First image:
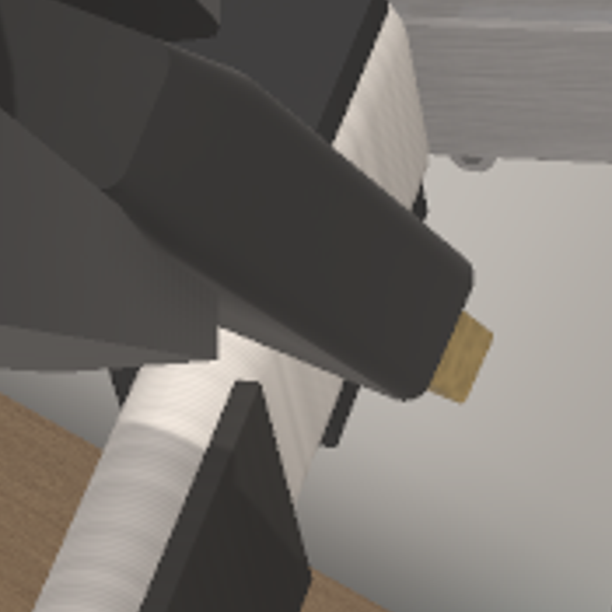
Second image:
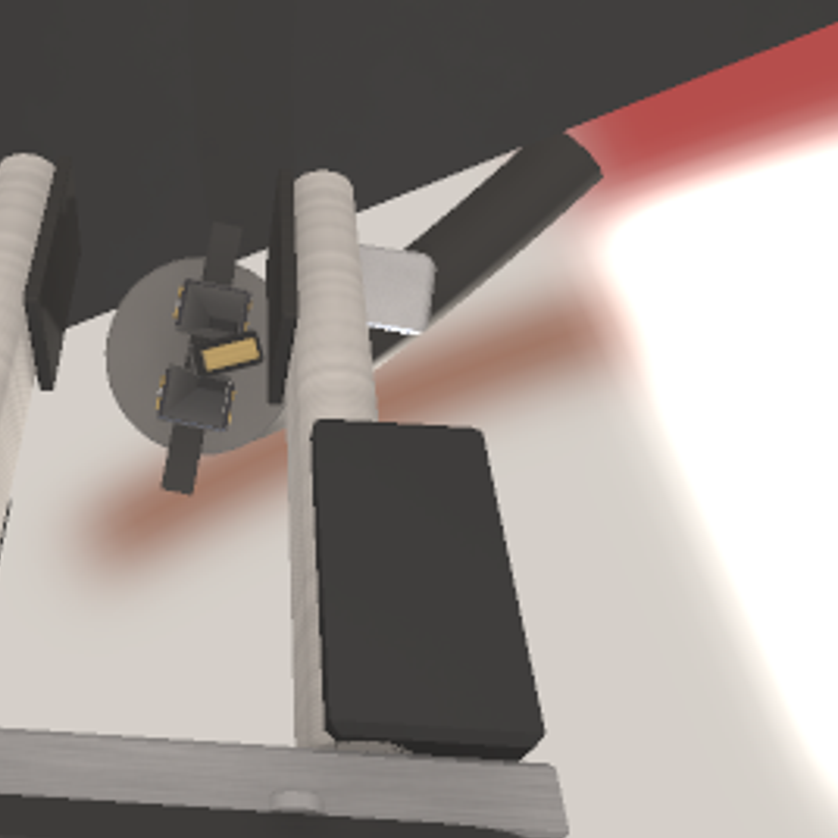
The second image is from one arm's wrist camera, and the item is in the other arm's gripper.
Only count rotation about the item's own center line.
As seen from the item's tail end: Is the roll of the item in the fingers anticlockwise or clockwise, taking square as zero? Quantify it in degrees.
Clockwise, 25.0°
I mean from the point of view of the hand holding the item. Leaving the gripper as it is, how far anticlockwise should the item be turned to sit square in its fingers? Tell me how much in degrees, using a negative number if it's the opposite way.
25.0
